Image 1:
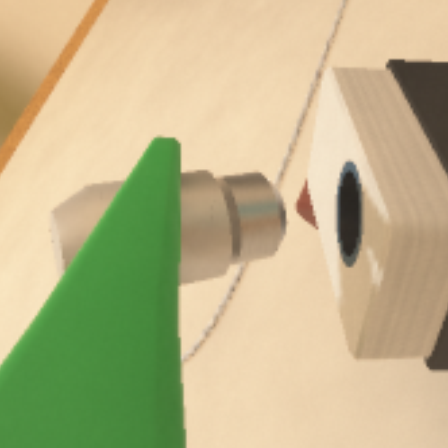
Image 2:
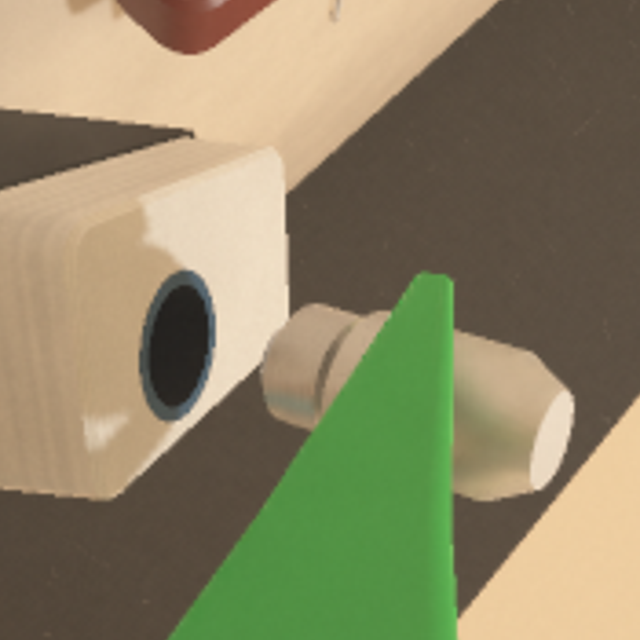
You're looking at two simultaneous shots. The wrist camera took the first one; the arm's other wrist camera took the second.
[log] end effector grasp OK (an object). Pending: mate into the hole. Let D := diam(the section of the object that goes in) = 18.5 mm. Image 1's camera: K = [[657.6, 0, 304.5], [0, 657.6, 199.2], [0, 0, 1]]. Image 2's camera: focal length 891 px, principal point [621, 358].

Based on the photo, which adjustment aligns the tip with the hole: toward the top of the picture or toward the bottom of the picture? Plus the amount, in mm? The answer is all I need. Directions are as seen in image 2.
0 mm

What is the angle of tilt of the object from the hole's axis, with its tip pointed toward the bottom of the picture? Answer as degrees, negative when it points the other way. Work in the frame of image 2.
-10

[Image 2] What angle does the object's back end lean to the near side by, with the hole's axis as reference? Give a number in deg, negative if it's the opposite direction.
15

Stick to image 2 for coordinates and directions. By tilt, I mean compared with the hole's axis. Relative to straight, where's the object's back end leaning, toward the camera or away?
It's leaning toward the camera.

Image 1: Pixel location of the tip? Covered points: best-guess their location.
[273, 212]

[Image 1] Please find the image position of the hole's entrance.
[348, 213]

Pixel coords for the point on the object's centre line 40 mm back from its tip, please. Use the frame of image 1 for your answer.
[79, 245]

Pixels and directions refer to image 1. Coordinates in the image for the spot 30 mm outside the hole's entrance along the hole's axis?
[210, 213]

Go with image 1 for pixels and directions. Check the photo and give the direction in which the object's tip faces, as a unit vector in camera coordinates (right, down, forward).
[0.88, -0.14, 0.45]

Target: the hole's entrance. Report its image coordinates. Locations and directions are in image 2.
[180, 345]

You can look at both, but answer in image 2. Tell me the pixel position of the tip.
[289, 358]

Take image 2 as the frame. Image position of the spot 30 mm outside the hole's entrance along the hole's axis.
[377, 367]

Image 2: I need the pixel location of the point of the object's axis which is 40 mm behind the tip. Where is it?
[527, 432]

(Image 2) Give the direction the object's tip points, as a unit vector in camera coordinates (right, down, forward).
[-0.93, -0.26, 0.25]

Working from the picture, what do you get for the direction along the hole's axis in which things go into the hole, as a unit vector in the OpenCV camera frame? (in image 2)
[-0.99, -0.11, -0.01]

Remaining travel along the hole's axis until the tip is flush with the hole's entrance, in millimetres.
17 mm

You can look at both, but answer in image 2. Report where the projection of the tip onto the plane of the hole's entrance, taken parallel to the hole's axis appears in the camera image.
[180, 346]

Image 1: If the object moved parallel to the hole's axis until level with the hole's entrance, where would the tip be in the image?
[348, 213]

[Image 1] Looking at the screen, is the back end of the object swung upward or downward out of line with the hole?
downward

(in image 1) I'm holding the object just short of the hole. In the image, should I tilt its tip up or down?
Down

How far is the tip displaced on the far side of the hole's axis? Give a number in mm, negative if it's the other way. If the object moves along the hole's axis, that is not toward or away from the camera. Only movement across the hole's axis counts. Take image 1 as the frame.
0

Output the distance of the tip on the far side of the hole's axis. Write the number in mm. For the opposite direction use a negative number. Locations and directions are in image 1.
0
